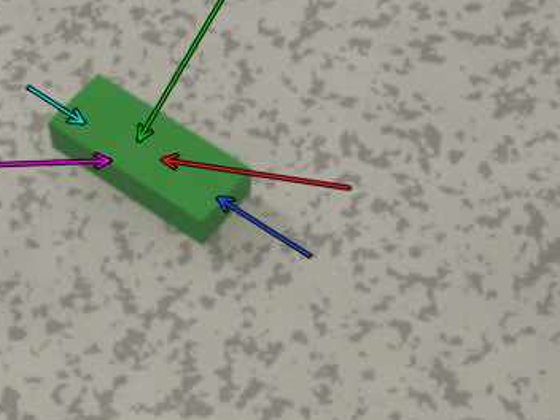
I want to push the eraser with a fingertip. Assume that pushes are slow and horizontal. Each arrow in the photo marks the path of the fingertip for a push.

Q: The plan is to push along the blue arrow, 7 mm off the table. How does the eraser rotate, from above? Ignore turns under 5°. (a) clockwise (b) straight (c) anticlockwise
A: b
